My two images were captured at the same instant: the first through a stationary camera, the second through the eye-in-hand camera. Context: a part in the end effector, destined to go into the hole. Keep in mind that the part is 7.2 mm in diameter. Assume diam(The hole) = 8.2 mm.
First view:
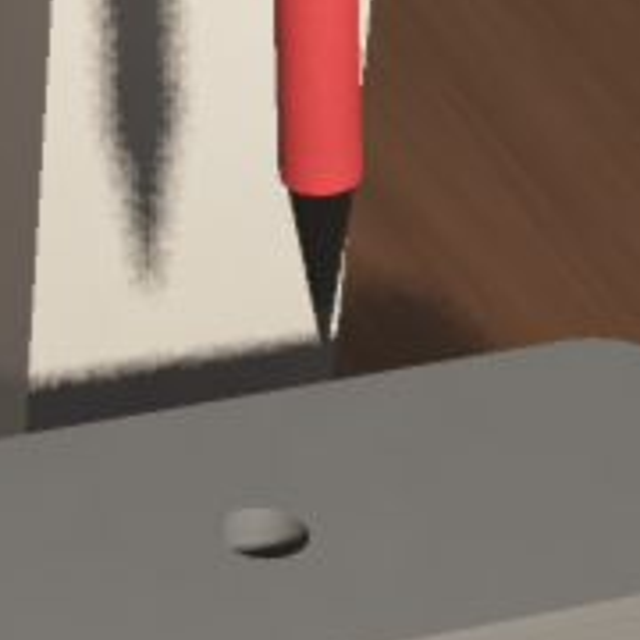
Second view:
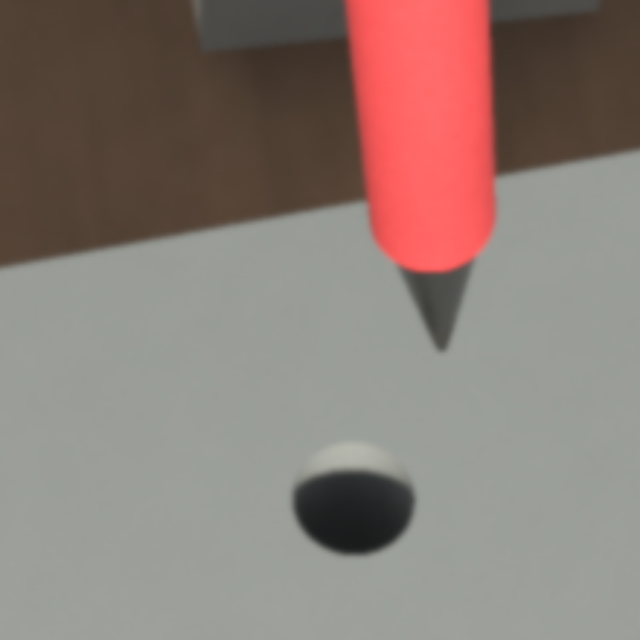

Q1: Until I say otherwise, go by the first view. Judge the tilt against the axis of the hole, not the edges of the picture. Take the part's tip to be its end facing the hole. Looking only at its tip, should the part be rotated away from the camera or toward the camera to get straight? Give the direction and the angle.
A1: Toward the camera, 2°
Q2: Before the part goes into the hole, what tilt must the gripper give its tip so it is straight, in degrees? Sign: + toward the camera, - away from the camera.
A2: +2°
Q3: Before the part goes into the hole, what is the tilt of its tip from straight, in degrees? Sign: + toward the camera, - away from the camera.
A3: -2°
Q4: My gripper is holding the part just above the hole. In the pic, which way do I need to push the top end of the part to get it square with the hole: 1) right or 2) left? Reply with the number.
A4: 1
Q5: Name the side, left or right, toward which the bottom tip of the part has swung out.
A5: right
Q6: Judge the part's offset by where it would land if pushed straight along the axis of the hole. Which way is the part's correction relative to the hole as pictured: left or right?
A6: Left
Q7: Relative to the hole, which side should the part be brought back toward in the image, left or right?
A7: Left
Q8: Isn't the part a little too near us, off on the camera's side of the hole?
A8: No
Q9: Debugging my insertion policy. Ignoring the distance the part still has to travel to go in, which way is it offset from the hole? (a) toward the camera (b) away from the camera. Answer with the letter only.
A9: b
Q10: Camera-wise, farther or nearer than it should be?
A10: Farther
